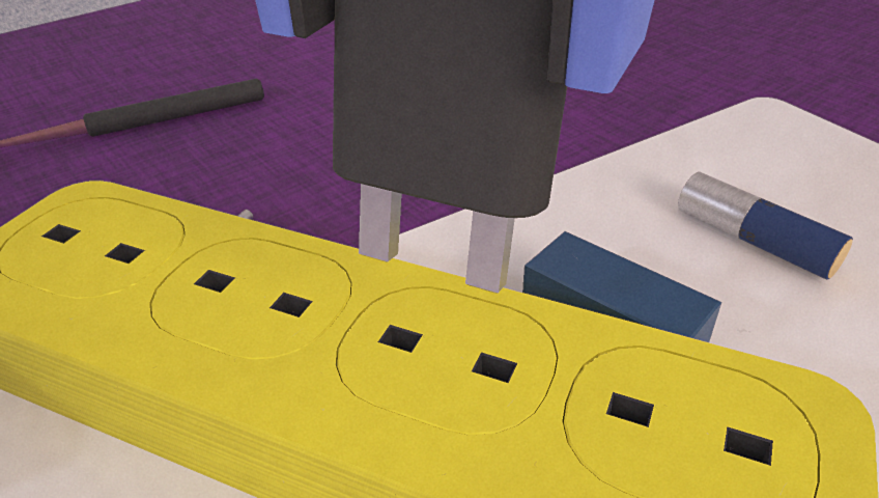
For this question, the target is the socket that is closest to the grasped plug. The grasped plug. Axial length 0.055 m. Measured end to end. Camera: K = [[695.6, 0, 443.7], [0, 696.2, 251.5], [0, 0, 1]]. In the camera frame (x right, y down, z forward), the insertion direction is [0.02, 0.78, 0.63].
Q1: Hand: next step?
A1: Tilt the grasped plug's back end 6° left and 14° toward the camera, pivoting on its lower end. Shift the grasped plug 2.6 mm right and 4.9 mm away from the camera. Then push it straight in.
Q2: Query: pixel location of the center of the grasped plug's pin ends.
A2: (430, 270)
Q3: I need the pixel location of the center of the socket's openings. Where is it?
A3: (446, 352)
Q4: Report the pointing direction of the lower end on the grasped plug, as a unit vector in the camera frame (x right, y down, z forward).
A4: [-0.08, 0.90, 0.42]
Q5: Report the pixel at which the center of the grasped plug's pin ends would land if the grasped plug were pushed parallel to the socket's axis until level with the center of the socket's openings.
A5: (434, 370)
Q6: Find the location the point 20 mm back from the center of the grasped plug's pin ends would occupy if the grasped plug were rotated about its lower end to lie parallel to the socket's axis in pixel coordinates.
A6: (426, 179)
